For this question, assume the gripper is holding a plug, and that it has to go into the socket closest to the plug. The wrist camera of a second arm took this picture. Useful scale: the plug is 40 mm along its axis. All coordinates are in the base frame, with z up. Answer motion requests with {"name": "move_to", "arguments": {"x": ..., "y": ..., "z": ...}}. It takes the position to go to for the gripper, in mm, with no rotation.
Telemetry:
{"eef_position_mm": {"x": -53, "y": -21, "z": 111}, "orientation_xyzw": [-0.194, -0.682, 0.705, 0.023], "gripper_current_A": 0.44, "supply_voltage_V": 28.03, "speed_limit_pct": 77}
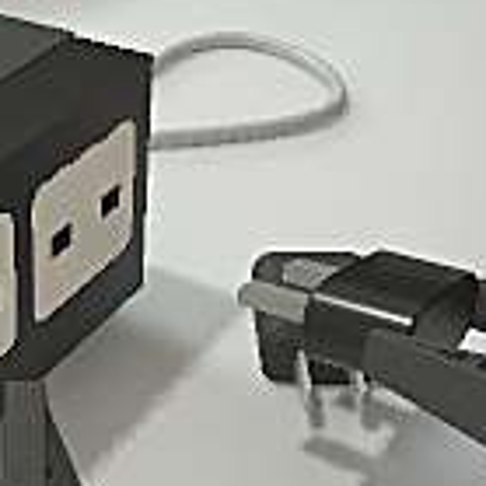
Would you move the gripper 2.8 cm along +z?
{"name": "move_to", "arguments": {"x": -53, "y": -21, "z": 139}}
